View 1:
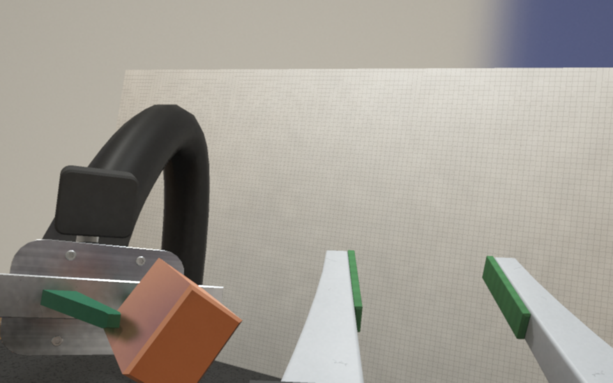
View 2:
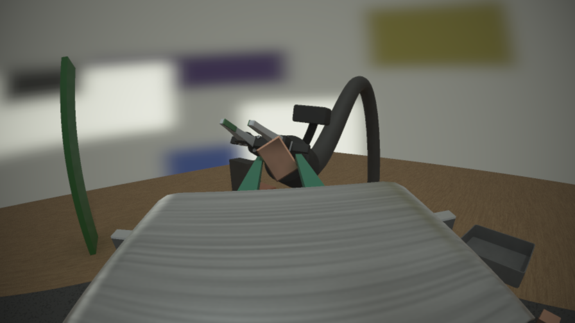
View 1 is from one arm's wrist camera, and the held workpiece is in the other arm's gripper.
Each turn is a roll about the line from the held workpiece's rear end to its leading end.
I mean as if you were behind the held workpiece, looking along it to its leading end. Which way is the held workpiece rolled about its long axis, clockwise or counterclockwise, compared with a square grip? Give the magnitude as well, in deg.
Counterclockwise, 29.4 degrees
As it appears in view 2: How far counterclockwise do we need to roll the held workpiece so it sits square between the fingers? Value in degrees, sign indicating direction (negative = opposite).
-29.4
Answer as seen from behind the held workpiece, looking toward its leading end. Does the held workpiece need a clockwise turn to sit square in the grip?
Yes
